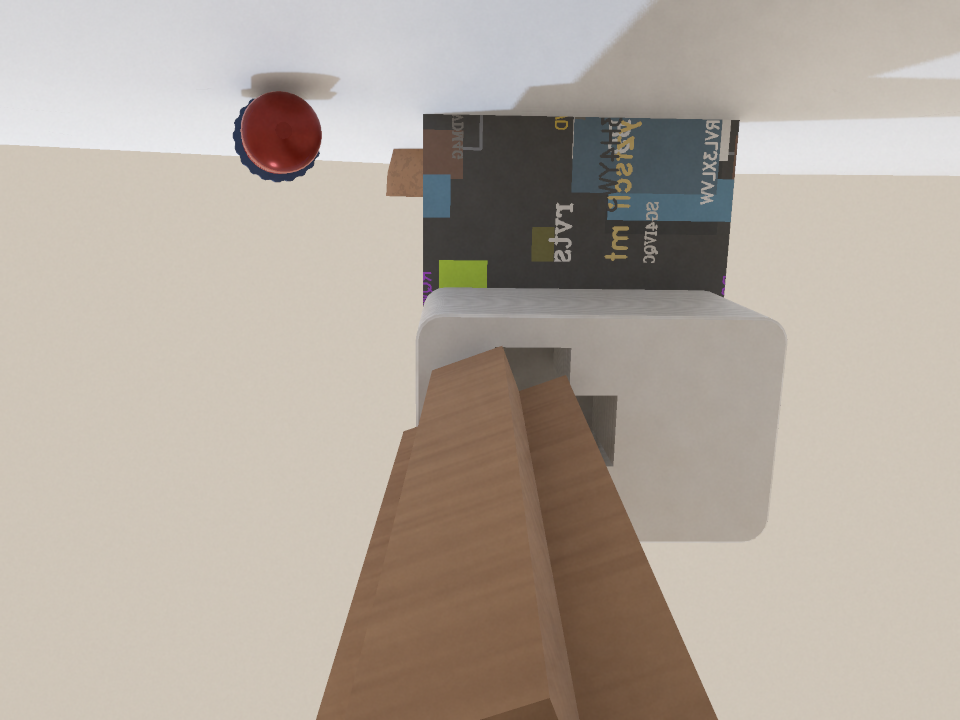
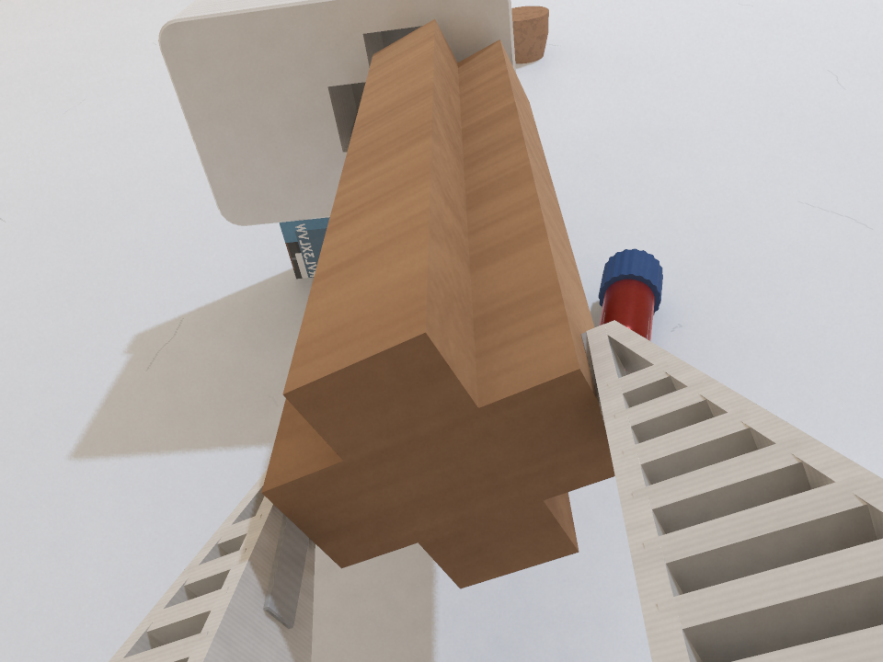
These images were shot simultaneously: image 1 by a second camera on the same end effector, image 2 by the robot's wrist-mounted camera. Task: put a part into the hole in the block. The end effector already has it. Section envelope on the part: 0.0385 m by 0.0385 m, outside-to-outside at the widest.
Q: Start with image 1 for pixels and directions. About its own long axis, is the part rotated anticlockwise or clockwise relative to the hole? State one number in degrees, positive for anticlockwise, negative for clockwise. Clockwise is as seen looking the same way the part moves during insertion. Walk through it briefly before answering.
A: Across its tip, its midline runs from (416, 463) to (577, 408)
Matched to the hole, that would run from (410, 435) to (581, 437)
So it's rolled about 21° anticlockwise
=> 21

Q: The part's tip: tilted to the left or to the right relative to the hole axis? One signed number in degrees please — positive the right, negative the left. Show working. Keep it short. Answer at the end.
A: Tip at (496, 436)
50 mm back along its center line: (502, 536)
If it were straight, that would be at (512, 536)
The difference has a component of 9.6 px to the left
At about 6.18 px/mm, that's 9.6 / 6.18 = 1.6 mm
Its tail end leans asin(1.6 / 50) = 2° that way, so its tip points to the right
=> 2

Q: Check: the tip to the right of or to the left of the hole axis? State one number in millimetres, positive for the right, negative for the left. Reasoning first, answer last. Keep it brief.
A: Tip at (496, 436), hole at (530, 431)
Gap along the axis ≈ 2.7 mm
Pushed straight in, it lands at (495, 432)
Its miss has a component of 34.2 px to the left
Scale that way ≈ 4.37 px/mm
Offset = 34.2 / 4.37 = 7.8 mm
=> -7.8

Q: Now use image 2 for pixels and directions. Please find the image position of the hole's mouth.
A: (412, 111)

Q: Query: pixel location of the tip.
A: (443, 109)

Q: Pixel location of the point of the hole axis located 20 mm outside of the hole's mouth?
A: (406, 143)

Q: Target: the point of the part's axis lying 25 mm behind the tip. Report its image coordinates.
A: (443, 150)

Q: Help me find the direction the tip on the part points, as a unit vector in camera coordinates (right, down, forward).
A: [0.00, -0.60, 0.80]

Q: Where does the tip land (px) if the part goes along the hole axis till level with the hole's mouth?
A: (443, 105)

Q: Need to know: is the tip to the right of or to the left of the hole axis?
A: right

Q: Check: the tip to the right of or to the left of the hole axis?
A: right
